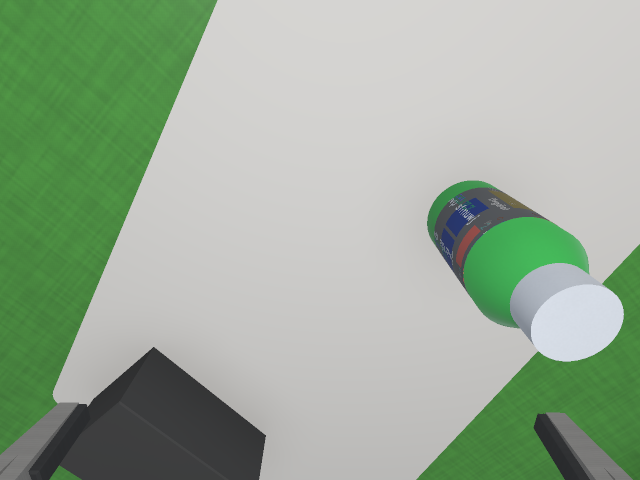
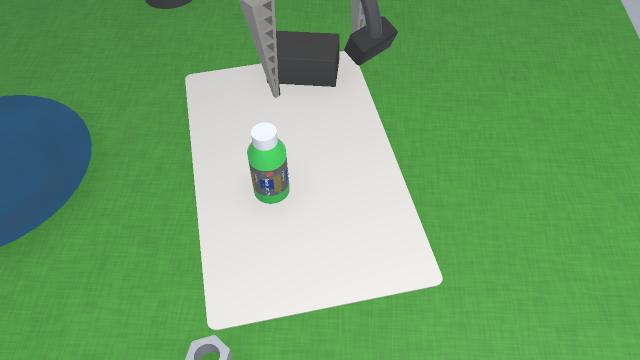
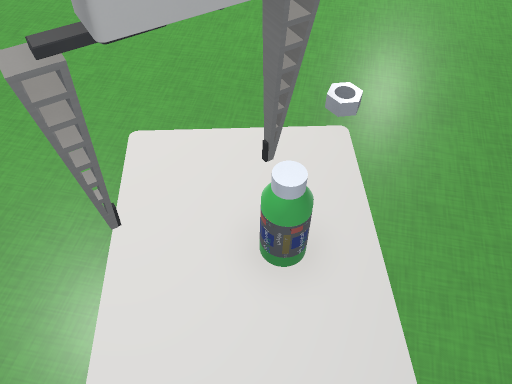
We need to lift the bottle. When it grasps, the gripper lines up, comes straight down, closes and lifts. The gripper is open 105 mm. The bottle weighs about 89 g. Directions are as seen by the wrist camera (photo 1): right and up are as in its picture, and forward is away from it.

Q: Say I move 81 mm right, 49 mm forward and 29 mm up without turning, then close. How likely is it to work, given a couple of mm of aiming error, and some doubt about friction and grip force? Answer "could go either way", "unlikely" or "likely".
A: could go either way
